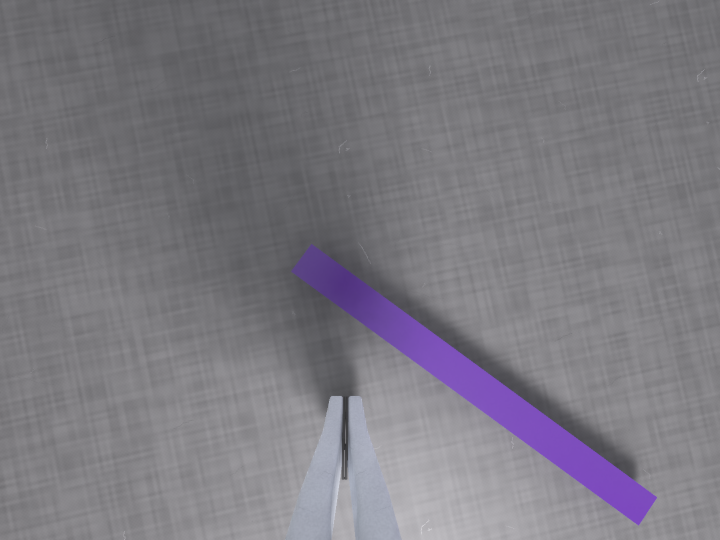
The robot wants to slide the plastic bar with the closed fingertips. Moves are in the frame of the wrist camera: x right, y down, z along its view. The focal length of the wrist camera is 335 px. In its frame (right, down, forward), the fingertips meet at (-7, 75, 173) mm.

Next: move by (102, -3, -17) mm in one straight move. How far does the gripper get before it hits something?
All the way

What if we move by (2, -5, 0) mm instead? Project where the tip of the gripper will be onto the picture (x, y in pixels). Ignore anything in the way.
(349, 405)
